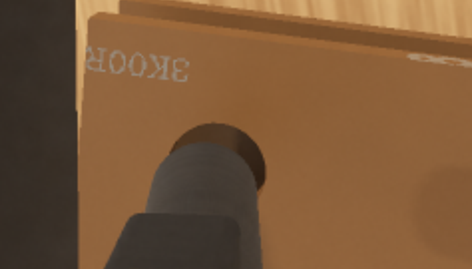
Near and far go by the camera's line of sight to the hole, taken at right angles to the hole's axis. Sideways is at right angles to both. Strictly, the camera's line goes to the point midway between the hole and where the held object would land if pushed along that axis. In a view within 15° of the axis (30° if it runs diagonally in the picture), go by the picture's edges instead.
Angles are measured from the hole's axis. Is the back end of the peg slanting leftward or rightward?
It slants rightward.
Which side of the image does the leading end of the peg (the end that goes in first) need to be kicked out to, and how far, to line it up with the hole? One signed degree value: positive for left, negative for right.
-6°
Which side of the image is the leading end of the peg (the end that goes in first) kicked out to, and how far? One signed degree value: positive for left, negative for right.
6°
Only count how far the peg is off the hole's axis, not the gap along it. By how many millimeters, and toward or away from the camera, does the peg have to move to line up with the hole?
3.6 mm away from the camera.
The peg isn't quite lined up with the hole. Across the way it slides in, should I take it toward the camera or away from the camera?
away
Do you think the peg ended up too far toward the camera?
Yes
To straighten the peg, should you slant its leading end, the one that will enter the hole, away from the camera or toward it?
toward
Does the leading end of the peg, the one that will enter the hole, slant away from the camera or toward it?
away
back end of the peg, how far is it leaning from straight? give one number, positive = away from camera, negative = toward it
-3°
